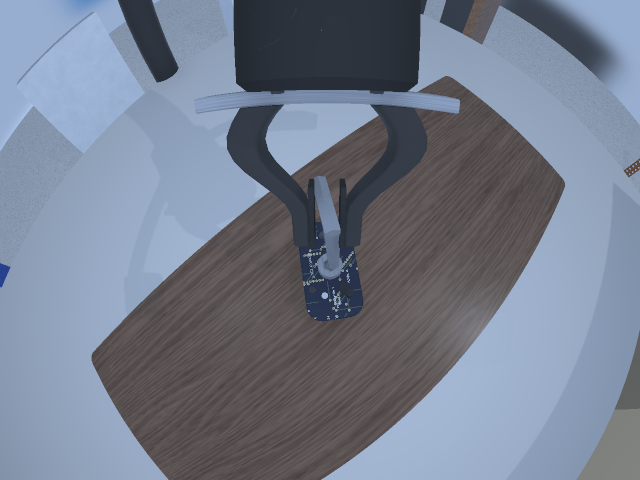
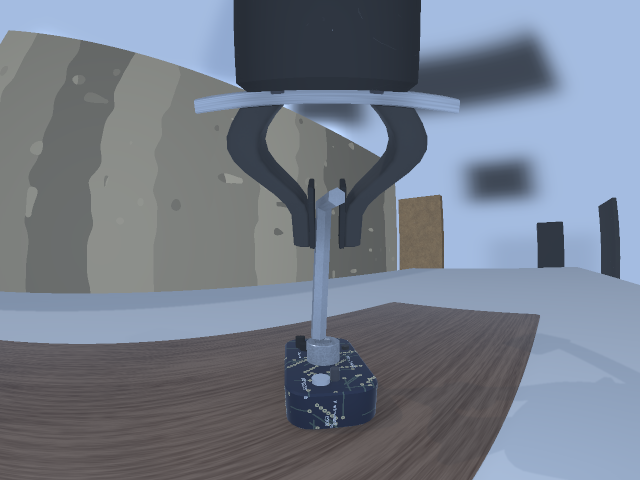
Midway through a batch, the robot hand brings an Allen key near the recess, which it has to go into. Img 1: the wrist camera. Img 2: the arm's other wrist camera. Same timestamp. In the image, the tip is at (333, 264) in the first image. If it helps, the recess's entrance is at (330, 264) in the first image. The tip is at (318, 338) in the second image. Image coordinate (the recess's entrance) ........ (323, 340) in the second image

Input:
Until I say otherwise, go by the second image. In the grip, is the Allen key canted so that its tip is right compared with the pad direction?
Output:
no
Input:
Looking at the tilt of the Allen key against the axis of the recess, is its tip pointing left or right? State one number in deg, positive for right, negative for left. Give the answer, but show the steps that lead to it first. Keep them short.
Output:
Tip at (318, 338)
50 mm back along its center line: (322, 239)
If it were straight, that would be at (318, 239)
The difference has a component of 4.4 px right
At about 2.04 px/mm, that's 4.4 / 2.04 = 2.2 mm
Its top leans asin(2.2 / 50) = 3° that way, so its tip points left
=> -3
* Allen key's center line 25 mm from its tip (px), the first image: (332, 253)
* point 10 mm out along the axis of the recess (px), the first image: (330, 261)
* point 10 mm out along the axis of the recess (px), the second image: (323, 322)
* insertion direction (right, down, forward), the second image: [0.00, 1.00, -0.06]
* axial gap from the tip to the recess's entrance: 1.4 mm
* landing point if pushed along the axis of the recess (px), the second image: (318, 340)
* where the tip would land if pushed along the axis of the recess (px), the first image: (333, 264)
